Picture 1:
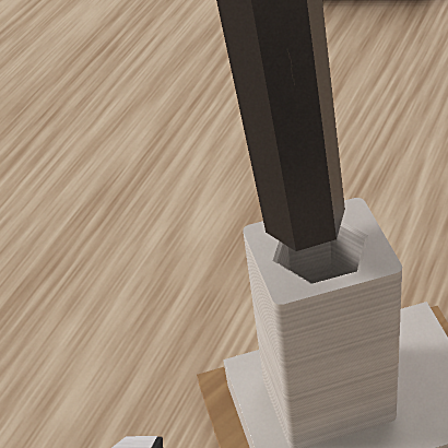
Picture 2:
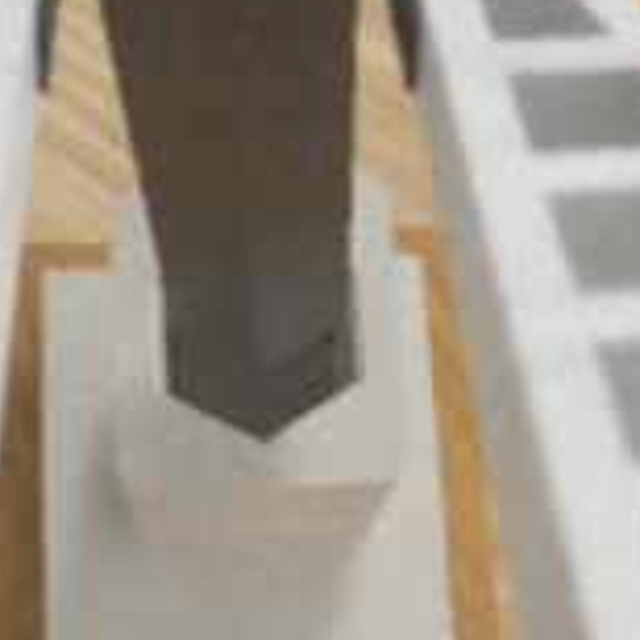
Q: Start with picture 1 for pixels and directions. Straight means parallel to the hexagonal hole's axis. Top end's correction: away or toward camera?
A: away
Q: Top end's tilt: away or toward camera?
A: toward
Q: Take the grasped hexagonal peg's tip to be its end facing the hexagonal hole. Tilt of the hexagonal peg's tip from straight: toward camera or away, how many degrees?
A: Away, 4°
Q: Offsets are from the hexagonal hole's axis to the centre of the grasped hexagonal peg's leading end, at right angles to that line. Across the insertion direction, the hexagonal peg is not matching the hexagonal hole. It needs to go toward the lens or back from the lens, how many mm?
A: Back from the lens, 1 mm.
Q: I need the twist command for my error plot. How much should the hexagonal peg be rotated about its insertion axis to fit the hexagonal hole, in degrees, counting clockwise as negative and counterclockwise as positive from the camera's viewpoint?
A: 2°
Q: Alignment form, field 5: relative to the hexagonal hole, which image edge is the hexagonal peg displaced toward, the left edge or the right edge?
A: Left edge
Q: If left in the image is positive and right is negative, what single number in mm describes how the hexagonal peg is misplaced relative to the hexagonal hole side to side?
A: +4 mm
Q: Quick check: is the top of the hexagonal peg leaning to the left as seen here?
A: Yes.
